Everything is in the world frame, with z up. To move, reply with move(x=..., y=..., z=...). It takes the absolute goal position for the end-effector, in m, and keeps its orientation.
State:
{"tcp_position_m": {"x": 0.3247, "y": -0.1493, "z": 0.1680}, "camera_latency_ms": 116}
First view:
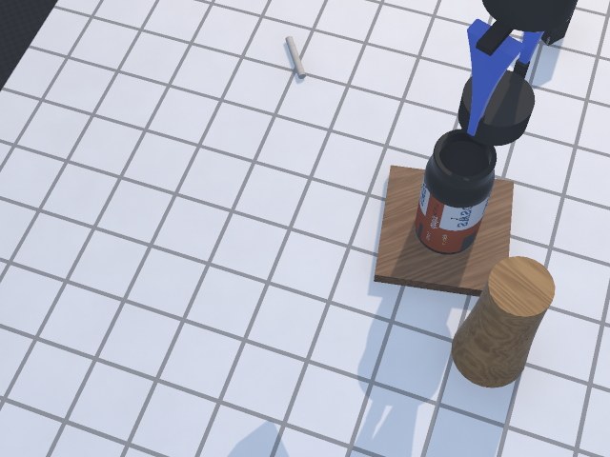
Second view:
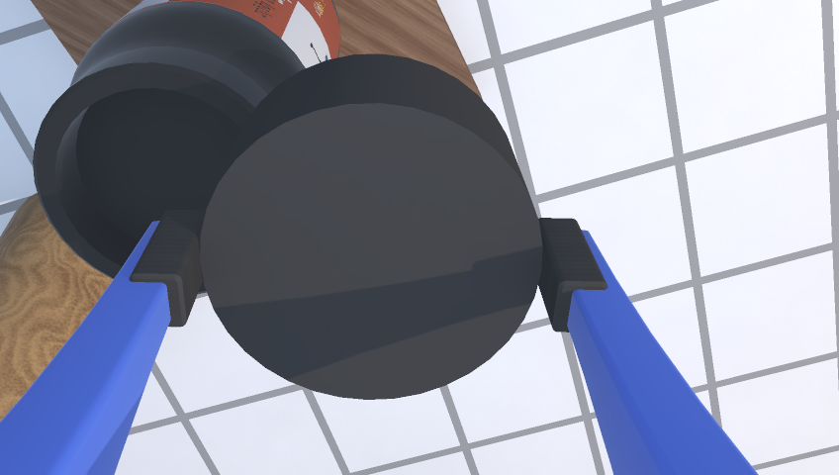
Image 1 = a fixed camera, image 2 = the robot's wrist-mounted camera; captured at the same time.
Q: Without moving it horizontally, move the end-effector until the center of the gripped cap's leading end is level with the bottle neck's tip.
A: move(x=0.3247, y=-0.1493, z=0.1651)
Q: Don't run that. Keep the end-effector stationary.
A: move(x=0.3247, y=-0.1493, z=0.1680)
